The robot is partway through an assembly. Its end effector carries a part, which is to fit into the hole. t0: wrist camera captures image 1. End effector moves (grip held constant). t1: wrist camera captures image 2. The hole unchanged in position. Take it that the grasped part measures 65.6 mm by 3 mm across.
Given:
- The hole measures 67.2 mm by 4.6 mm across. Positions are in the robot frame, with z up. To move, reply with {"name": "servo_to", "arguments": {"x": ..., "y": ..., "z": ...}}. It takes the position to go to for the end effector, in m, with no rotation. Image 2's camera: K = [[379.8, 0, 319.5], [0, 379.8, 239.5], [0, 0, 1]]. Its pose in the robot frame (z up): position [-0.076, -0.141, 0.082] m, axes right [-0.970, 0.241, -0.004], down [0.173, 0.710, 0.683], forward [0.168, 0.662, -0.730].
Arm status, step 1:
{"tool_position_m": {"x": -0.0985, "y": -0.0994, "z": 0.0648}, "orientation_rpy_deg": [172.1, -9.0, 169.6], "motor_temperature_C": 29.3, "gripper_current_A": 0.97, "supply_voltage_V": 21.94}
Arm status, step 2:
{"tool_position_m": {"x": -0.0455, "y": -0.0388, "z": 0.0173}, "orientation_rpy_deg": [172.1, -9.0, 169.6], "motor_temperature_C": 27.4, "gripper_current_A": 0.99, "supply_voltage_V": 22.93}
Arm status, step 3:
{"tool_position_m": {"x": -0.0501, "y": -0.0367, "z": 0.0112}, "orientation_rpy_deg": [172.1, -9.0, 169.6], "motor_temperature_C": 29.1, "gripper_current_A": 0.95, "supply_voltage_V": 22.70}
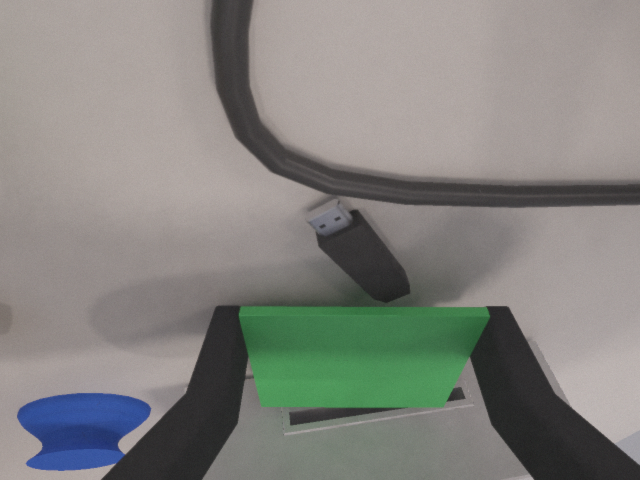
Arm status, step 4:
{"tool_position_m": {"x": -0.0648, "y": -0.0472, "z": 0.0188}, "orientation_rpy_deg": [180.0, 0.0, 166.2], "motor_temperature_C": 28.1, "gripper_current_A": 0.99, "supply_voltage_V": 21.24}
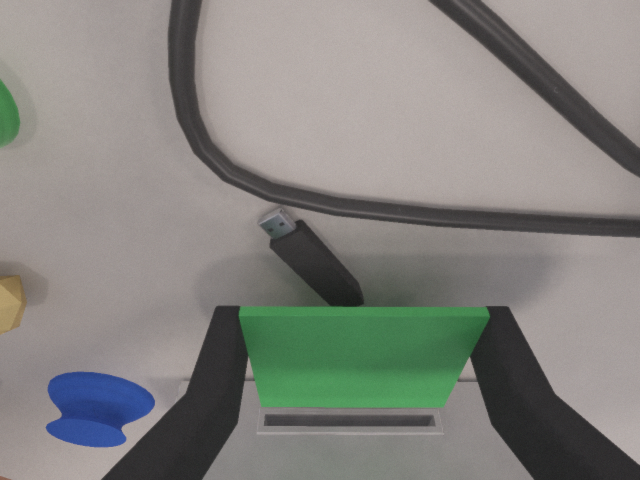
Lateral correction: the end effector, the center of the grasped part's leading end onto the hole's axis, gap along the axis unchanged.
{"name": "servo_to", "arguments": {"x": -0.0647, "y": -0.0472, "z": 0.0184}}
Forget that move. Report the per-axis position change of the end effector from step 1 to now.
{"x": 0.0337, "y": 0.0522, "z": -0.0460}
